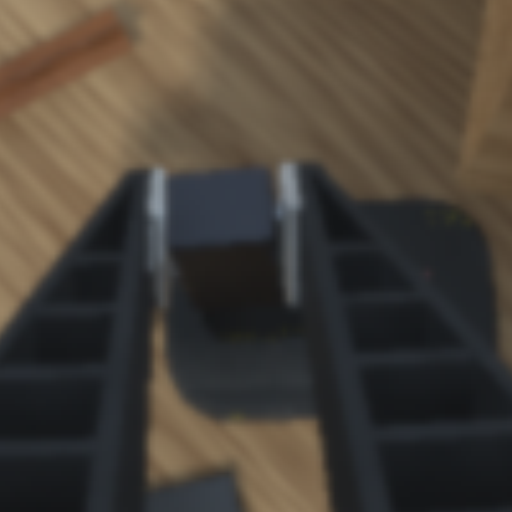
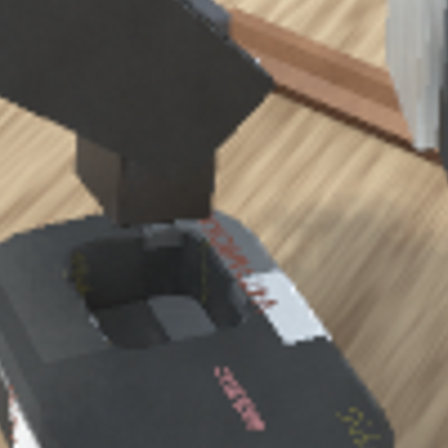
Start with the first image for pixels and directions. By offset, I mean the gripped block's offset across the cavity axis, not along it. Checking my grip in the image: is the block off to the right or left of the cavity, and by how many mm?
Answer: Left, 4 mm

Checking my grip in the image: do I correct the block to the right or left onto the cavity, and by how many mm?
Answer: Right, 4 mm

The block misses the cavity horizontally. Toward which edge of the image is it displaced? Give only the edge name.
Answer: left

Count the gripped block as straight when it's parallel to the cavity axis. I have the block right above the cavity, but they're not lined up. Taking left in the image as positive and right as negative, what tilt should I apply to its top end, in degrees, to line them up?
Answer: -7°

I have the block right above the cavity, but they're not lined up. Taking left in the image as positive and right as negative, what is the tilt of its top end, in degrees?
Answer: 7°

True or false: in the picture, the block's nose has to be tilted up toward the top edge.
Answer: True

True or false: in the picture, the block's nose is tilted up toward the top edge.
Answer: False

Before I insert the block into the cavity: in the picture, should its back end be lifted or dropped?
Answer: Dropped
